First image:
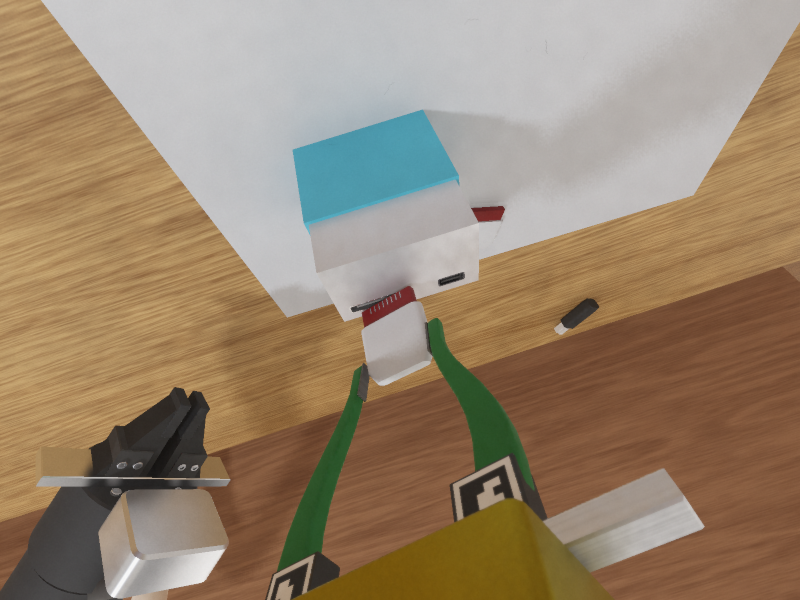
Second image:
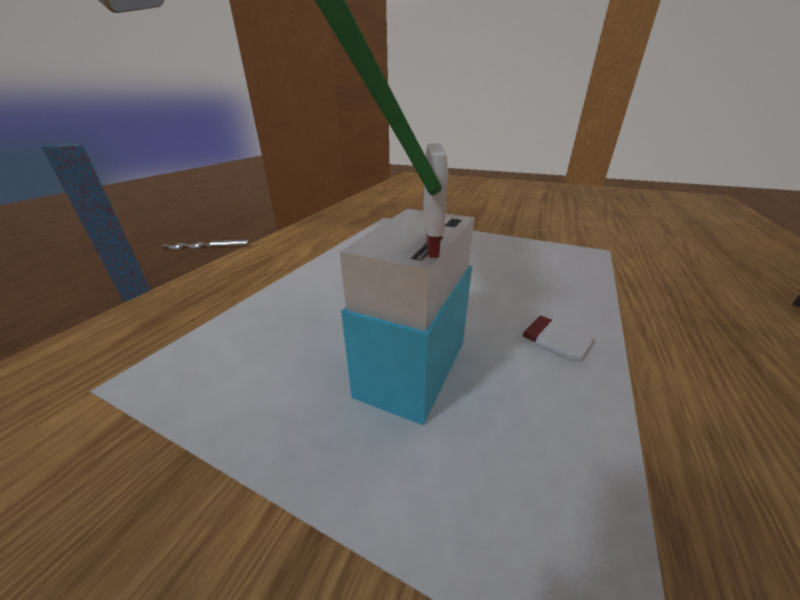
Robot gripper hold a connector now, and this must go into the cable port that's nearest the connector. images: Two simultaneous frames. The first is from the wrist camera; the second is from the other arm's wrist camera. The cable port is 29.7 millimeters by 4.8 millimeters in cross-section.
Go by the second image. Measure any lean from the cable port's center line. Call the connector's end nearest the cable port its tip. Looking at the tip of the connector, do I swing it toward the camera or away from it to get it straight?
Toward

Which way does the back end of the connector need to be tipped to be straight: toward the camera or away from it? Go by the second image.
The back end needs to be tipped away from the camera.

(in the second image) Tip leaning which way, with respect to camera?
Away from the camera.

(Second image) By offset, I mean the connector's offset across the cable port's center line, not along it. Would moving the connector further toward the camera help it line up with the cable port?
Yes

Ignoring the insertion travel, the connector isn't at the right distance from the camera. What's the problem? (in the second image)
It's too far from the camera.

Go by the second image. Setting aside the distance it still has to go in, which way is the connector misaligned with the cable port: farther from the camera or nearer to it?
Farther

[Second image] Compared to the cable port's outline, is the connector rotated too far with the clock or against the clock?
against

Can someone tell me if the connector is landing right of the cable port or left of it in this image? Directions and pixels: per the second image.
It's landing right of it.
